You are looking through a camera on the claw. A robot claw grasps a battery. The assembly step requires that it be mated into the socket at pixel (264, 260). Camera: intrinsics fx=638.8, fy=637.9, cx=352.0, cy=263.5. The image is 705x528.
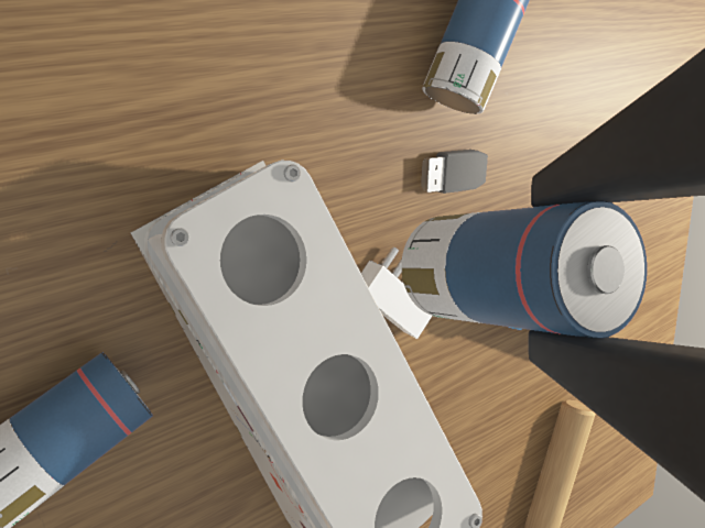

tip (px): (443, 266)
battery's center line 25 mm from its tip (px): (510, 267)
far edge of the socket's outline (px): (306, 260)
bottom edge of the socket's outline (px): (264, 305)
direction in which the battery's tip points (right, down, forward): [-0.48, -0.01, 0.88]
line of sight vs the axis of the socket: 21°
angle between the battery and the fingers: 1°
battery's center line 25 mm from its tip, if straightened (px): (510, 267)
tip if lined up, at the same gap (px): (341, 260)
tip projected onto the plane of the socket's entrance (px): (350, 264)
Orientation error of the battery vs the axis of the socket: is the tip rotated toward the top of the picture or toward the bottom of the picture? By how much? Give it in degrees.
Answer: 0°
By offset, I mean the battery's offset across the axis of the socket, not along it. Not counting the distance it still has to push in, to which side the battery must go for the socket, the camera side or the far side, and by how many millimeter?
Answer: To the camera side, 29 mm.
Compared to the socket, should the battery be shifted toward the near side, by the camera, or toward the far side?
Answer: Toward the near side, 29 mm.
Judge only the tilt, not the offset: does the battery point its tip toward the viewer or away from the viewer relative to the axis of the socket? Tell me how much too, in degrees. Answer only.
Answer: 0°
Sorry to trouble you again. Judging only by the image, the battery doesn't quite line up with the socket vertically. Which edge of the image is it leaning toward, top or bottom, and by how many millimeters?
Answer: Bottom, 1 mm
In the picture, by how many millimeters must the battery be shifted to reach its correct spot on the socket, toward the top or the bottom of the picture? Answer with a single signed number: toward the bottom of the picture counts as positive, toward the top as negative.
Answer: -1 mm
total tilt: 0°
